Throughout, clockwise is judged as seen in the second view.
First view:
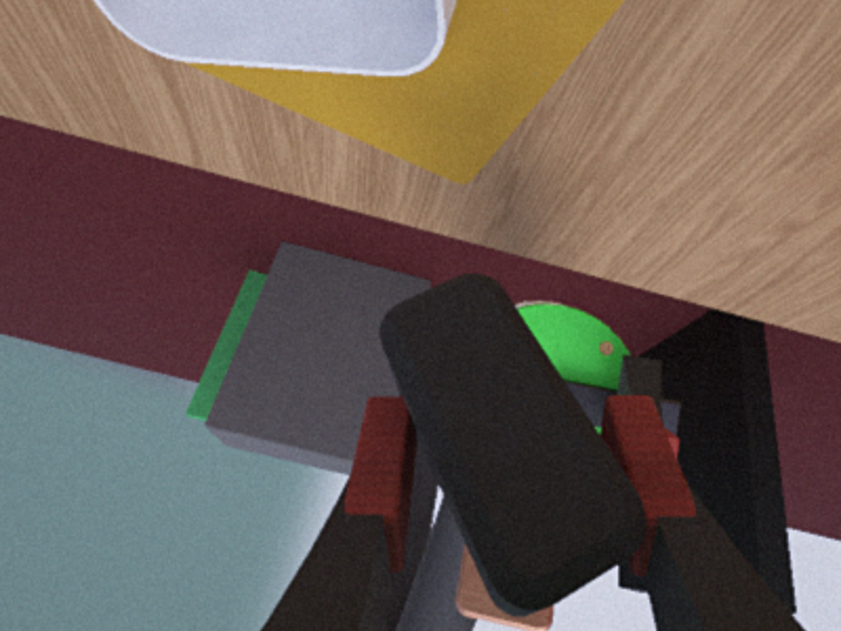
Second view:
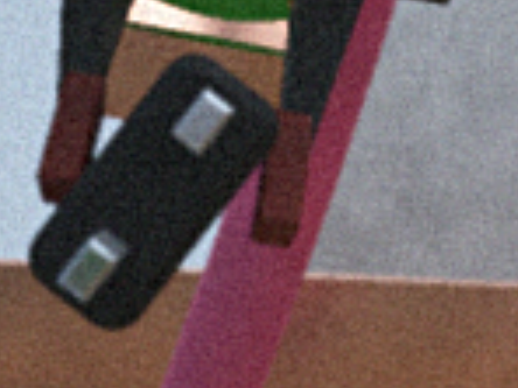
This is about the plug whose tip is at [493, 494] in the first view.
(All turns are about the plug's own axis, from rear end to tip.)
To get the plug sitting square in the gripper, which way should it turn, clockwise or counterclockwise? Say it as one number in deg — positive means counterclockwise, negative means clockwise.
27.3
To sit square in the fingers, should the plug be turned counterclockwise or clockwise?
Counterclockwise
